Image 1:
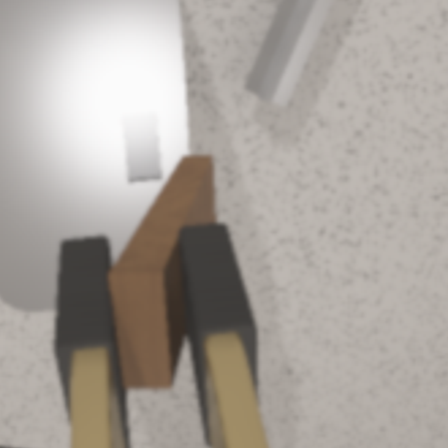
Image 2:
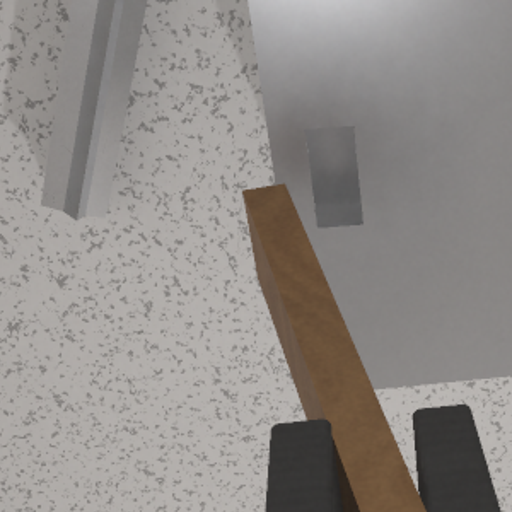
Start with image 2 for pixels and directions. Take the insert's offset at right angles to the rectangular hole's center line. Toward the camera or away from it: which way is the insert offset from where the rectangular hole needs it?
Away

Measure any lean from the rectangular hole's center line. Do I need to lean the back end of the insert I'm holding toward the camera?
Yes.

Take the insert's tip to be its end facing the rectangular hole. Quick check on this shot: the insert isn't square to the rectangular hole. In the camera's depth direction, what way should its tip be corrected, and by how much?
Away from the camera, 12°

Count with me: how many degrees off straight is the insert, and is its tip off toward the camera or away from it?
12 degrees, toward the camera.

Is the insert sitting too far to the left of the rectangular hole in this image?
Yes

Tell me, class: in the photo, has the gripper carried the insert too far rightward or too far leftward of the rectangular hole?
It has carried it too far leftward.

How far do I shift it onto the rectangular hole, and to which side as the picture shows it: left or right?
14.7 mm to the right

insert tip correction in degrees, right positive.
13

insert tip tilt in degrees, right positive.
-13
